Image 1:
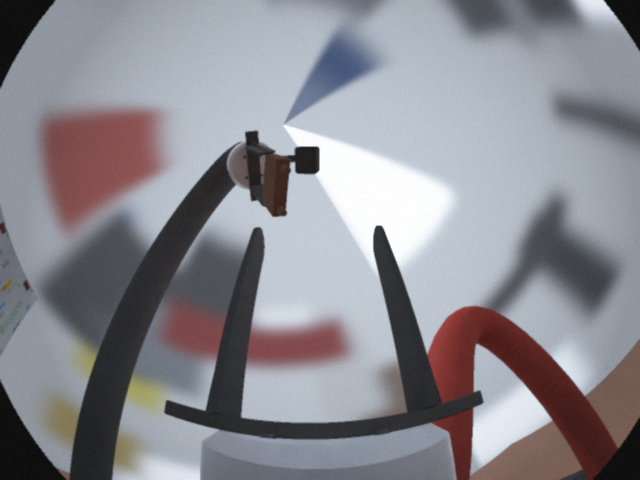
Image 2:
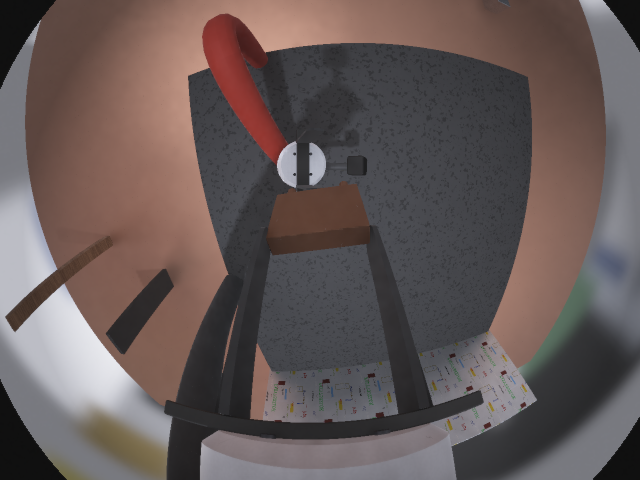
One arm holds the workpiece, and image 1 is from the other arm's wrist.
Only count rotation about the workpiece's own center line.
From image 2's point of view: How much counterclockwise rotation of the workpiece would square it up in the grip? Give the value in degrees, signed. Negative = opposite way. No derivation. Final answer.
-8.2

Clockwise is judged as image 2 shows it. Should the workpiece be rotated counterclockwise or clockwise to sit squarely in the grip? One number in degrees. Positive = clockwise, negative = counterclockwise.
8.2

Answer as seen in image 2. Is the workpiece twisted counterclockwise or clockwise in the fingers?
Counterclockwise
